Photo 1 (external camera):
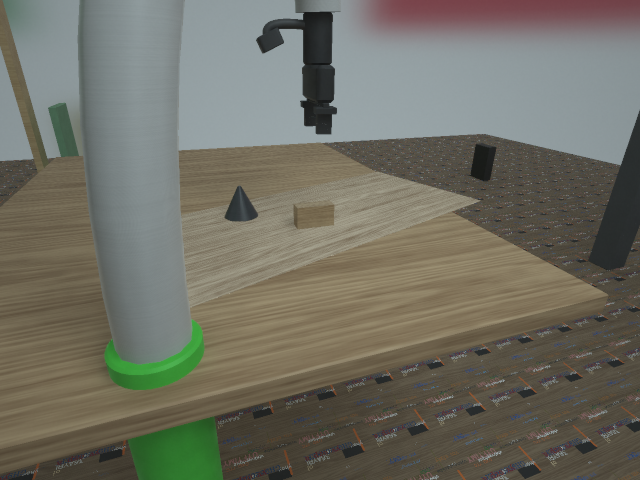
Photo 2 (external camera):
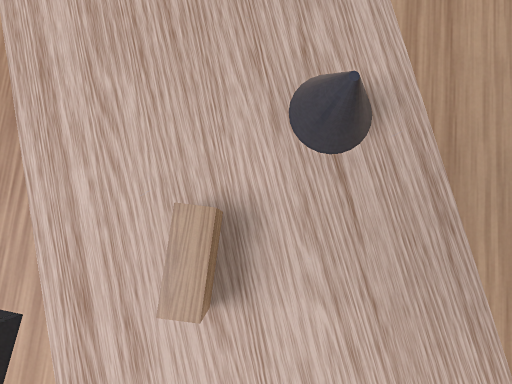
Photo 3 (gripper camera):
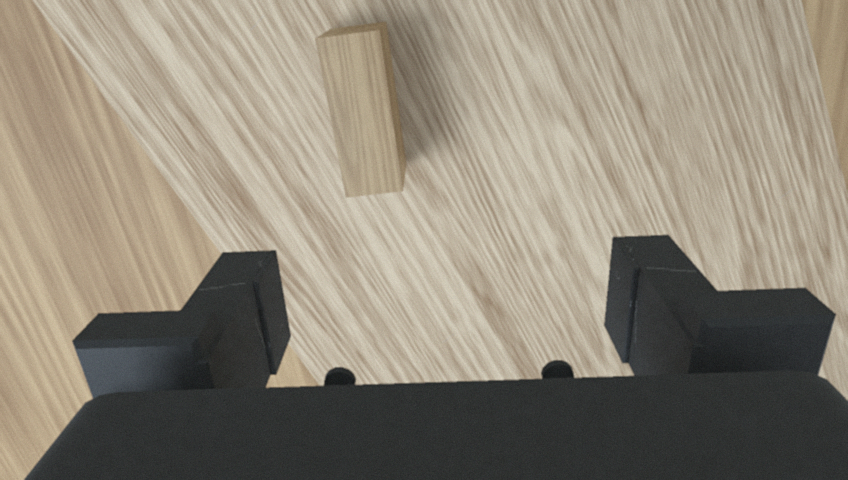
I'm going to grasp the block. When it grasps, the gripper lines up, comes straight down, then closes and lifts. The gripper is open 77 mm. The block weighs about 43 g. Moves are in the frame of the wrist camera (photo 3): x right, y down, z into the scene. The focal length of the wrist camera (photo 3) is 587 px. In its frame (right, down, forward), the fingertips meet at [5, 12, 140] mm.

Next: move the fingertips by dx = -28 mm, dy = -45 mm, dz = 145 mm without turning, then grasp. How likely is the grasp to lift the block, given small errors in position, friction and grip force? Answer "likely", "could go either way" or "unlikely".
likely

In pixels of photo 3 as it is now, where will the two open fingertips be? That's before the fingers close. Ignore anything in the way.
[297, 175] and [456, 168]

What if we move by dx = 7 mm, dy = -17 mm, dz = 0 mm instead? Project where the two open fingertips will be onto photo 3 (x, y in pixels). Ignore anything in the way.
[314, 222] and [638, 209]

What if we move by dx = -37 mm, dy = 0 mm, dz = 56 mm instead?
[213, 278] and [442, 270]

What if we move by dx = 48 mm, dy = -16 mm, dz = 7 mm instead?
[481, 228] and [793, 215]

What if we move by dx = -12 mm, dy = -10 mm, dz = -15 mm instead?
[213, 254] and [575, 240]

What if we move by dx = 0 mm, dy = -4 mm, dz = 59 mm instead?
[325, 266] and [552, 258]

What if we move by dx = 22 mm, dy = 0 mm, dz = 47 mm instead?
[388, 279] and [631, 270]

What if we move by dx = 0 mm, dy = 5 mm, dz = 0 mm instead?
[285, 313] and [608, 302]

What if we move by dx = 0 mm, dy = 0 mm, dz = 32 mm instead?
[310, 284] and [573, 274]
